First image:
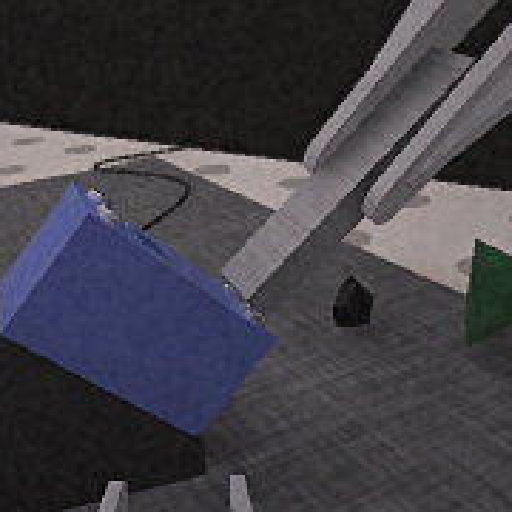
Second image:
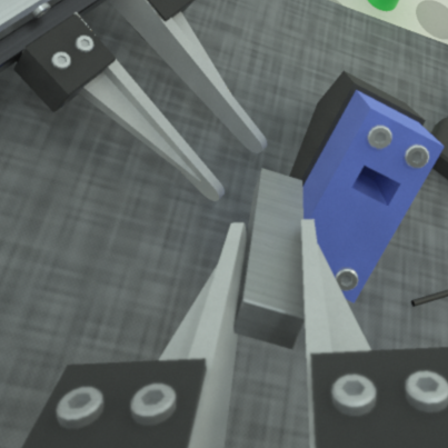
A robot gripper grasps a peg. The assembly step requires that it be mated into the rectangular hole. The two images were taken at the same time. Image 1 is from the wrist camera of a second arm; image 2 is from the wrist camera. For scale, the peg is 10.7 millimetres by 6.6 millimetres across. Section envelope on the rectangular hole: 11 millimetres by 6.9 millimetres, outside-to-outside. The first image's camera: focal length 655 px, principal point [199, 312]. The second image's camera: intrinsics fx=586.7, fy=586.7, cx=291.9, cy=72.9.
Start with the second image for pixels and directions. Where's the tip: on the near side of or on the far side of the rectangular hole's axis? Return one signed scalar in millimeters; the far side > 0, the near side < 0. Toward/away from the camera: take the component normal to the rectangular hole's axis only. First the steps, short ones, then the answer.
The second image: tip at [278, 185], rectangular hole at [376, 185]
The first image: tip at [242, 295], rectangular hole at [150, 244]
Let g be the gap along the axis, d the offset away from the second image's camera, and s the offset to the right in the second image
s ≈ -24.3 mm
In the second image it looks -10.8 mm out along the axis: 0.36 g + 0.91 d + 0.2 s = -10.8
In the first image it looks 2.7 mm out along the axis: 0.99 g + 0.12 d + 0.06 s = 2.7
Solving: g = 5.2 mm, d = -8.6 mm
Answer: -8.6
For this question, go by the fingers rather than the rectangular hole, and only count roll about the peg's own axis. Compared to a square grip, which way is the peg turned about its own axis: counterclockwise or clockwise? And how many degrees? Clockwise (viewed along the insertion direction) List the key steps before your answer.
Across its tip, its midline runs from [257, 179] to [298, 191]
Square in the fingers, that would run from [257, 186] to [299, 184]
So it's rolled about 21° clockwise
Answer: Clockwise, 21 deg
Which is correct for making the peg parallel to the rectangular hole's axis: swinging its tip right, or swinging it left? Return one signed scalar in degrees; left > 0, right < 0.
3
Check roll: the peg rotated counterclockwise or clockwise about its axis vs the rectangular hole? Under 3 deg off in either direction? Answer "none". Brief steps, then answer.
Across its tip, its midline runs from [257, 179] to [298, 191]
Matched to the rectangular hole, that would run from [259, 176] to [296, 194]
So it's rolled about 10° counterclockwise
Answer: Counterclockwise
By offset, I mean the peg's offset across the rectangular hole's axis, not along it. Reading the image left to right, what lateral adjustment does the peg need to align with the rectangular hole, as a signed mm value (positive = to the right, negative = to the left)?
+24.3 mm
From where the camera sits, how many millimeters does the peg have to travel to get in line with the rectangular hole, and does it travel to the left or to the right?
24.3 mm, to the right
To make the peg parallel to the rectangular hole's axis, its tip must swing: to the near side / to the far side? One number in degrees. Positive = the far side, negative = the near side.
5
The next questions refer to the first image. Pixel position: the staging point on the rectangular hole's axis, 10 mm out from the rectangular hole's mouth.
[180, 204]
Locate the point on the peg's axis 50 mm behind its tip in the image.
[443, 82]
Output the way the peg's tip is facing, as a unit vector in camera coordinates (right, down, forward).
[-0.68, 0.72, 0.10]
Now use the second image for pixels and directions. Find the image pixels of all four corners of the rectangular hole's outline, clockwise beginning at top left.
[364, 164], [400, 183], [388, 206], [351, 187]
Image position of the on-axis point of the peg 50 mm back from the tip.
[269, 310]
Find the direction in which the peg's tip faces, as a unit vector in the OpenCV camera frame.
[0.01, -0.24, 0.97]
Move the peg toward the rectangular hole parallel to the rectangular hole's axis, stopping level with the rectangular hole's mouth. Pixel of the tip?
[278, 179]
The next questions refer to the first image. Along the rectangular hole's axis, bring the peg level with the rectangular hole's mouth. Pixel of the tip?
[224, 317]
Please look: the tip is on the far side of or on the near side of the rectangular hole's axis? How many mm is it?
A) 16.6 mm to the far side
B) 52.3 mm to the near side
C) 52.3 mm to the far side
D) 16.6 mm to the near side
D
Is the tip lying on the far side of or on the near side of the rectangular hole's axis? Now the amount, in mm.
Near side, 16.6 mm
